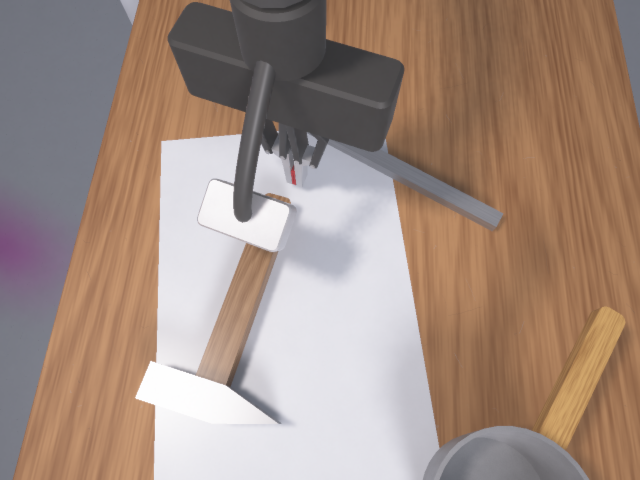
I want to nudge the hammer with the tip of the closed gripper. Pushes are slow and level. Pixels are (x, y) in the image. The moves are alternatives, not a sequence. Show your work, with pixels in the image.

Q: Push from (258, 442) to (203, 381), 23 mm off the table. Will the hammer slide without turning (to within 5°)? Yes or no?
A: Center of mass: (205, 386)
Looking along the push, its line passes 2 mm right of the center of mass.
The fingertip meets that side 46° from head-on, so it slides along it, and the force ends up right of the center of mass.
That turns it counterclockwise.
Answer: No

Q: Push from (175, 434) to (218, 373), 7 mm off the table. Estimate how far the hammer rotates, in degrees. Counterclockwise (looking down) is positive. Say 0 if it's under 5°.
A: Center of mass: (205, 386)
Looking along the push, its line passes 1 mm right of the center of mass.
That leaves almost no lever to turn it.
Answer: 0

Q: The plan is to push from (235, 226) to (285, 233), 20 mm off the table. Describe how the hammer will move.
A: Center of mass: (205, 386)
Looking along the push, its line passes 151 mm left of the center of mass.
Pushing on the left turns it clockwise.
Answer: It slides, and turns clockwise by about 15° (seen from above).

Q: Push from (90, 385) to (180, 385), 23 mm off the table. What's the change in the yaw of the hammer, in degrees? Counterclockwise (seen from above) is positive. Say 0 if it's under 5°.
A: Center of mass: (205, 386)
The line of the push goes through the center of mass.
That leaves almost no lever to turn it.
Answer: 0

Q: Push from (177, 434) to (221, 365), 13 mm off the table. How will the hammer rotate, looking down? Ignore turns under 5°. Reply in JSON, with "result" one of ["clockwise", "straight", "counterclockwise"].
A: Center of mass: (205, 386)
Looking along the push, its line passes 1 mm right of the center of mass.
That leaves almost no lever to turn it.
Answer: {"result": "straight"}
